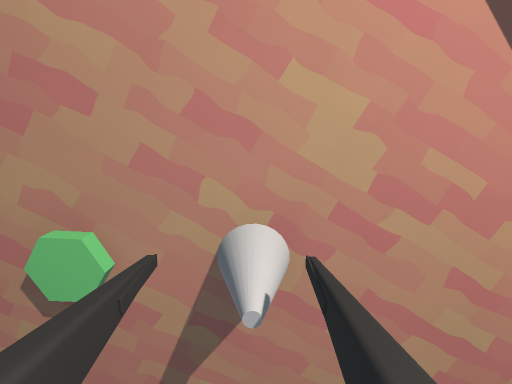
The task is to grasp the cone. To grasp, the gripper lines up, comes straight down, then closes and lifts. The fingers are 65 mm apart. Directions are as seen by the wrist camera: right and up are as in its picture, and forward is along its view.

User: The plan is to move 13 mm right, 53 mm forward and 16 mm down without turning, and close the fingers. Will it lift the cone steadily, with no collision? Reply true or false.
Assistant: true

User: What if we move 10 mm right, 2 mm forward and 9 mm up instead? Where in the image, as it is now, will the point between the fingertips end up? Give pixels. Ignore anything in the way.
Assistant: [253, 239]

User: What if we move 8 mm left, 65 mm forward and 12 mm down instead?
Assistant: [229, 252]

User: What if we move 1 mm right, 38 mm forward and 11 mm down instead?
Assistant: [239, 262]

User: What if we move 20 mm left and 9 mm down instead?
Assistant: [185, 281]
